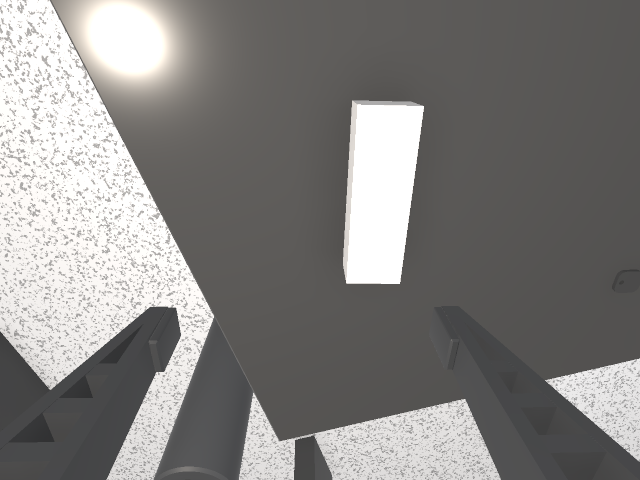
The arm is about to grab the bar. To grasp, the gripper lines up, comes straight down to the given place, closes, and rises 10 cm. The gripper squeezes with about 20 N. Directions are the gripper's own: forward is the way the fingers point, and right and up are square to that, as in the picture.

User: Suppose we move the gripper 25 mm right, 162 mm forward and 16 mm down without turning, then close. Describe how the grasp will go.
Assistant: A finger hits the bar on the way in.

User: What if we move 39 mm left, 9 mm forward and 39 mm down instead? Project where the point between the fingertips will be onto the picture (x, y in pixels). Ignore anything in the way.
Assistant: [192, 397]

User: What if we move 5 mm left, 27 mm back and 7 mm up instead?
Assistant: [282, 376]
